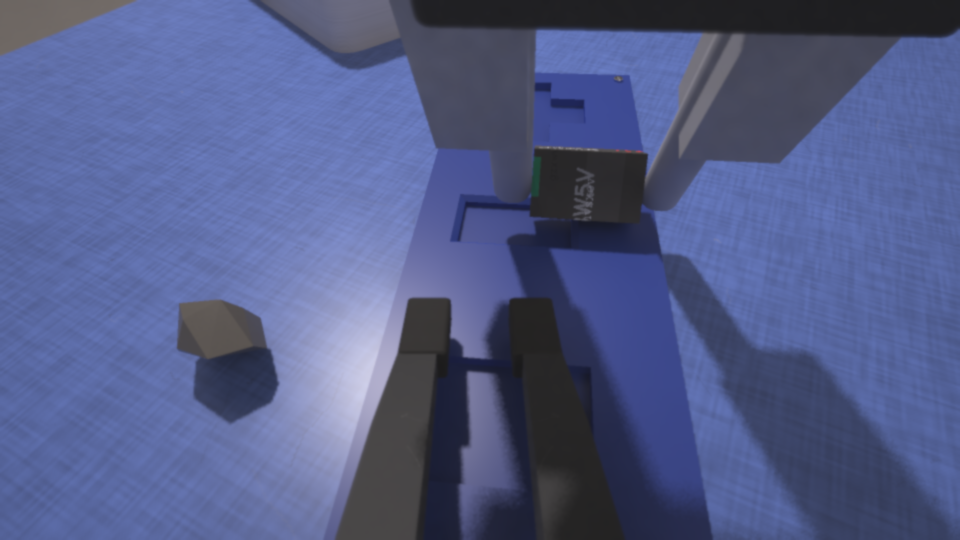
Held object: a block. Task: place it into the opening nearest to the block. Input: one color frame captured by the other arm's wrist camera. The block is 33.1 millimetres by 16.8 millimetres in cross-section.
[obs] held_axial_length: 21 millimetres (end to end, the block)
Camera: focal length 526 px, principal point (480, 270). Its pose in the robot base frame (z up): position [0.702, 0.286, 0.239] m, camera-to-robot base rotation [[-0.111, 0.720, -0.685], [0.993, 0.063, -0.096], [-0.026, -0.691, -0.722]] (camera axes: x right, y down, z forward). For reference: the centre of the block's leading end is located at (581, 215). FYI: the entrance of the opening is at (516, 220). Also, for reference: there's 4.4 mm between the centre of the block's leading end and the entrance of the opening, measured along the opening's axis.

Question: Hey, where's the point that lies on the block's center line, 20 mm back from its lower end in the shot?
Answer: (588, 151)
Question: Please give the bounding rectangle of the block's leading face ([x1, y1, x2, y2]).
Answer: [529, 208, 639, 223]
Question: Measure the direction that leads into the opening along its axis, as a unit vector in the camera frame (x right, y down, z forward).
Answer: [0.03, 0.69, 0.72]
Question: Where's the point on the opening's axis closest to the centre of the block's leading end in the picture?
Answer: (516, 209)
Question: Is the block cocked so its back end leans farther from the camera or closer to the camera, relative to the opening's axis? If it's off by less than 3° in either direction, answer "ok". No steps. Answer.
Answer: farther
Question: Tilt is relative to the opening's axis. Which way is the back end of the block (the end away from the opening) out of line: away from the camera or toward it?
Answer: Away from the camera
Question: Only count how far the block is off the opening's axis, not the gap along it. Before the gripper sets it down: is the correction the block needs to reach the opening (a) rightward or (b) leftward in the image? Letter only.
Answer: b
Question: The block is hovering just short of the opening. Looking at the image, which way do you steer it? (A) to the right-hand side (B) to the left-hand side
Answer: B
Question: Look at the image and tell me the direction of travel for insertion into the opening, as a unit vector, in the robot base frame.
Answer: [0.00, 0.00, -1.00]
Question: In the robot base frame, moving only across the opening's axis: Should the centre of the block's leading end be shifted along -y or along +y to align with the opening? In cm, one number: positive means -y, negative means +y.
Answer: +2.10
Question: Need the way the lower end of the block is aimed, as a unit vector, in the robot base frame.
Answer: [0.50, -0.01, -0.86]
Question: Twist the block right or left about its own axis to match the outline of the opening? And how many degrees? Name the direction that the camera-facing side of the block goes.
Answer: right, 0.6°
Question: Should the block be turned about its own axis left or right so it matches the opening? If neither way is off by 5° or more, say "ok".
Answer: ok
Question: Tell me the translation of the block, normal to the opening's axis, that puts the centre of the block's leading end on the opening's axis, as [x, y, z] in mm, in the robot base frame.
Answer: [-1.2, -21.0, 0.0]
